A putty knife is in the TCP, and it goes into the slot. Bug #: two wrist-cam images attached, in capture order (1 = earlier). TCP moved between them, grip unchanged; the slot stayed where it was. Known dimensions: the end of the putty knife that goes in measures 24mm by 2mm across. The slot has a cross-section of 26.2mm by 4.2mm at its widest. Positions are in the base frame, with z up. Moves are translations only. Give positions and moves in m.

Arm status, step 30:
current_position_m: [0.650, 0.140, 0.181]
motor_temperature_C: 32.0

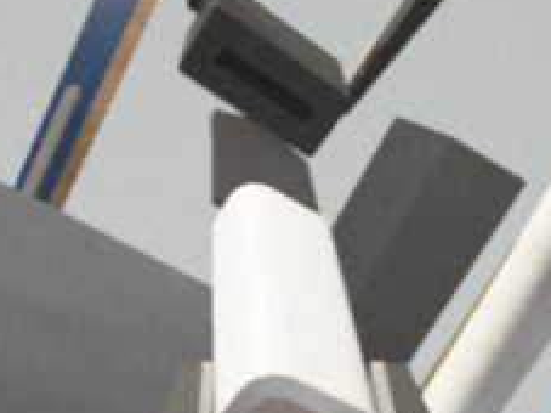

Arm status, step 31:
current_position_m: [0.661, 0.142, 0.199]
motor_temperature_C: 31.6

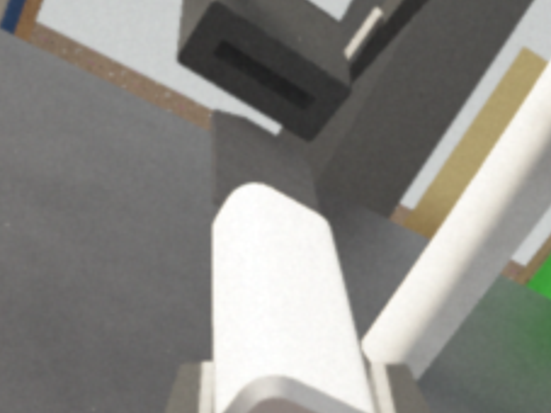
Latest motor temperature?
31.6 C
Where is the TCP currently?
[0.661, 0.142, 0.199]
